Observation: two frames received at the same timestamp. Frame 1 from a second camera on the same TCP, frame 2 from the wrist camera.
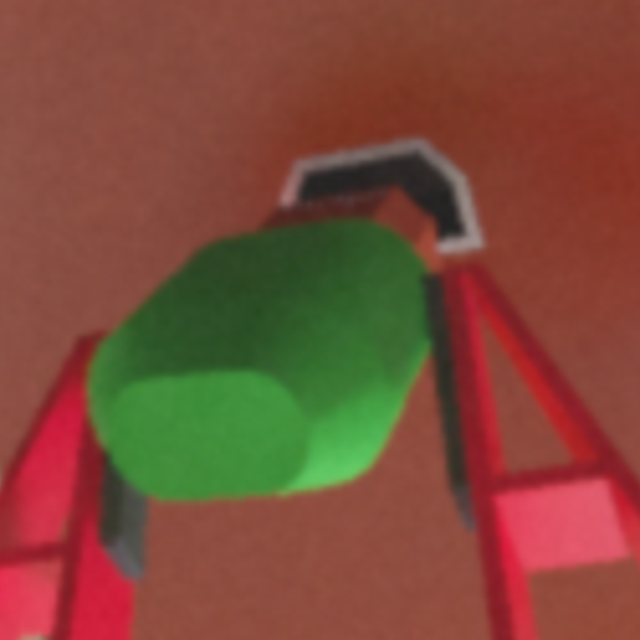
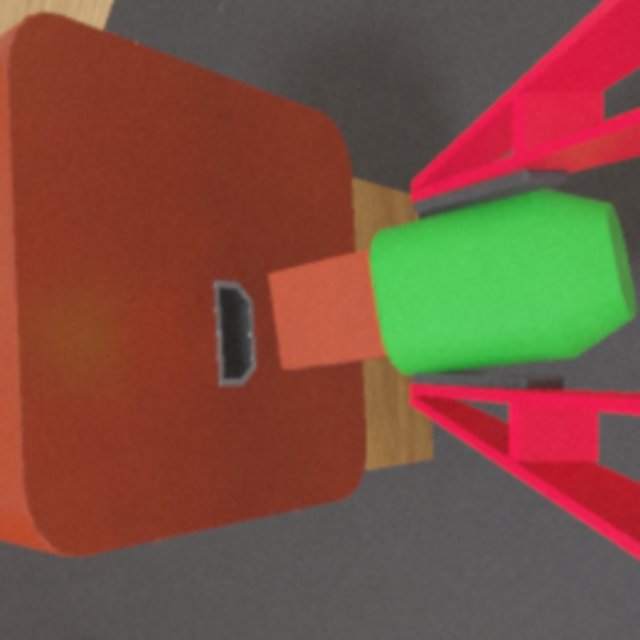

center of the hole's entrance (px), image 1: [372, 205]
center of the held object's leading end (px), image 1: [348, 241]
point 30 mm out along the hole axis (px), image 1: [326, 327]
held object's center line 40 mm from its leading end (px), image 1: [214, 424]
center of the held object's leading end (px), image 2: [287, 322]
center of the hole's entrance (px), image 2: [235, 333]
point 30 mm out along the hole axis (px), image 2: [420, 315]
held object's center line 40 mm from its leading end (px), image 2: [601, 263]
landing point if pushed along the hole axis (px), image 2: [235, 327]
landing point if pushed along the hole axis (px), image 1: [362, 207]
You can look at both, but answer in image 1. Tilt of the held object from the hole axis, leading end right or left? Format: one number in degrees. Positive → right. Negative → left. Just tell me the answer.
5.7
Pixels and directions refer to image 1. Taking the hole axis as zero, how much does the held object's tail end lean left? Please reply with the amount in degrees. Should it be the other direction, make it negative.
5.7
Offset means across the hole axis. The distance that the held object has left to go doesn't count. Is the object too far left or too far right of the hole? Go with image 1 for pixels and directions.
left
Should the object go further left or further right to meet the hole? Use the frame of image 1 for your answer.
right
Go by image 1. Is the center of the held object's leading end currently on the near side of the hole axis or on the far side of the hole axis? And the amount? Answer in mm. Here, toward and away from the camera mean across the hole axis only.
far side, 0.6 mm
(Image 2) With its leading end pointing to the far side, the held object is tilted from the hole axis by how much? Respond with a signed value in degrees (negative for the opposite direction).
-3.3
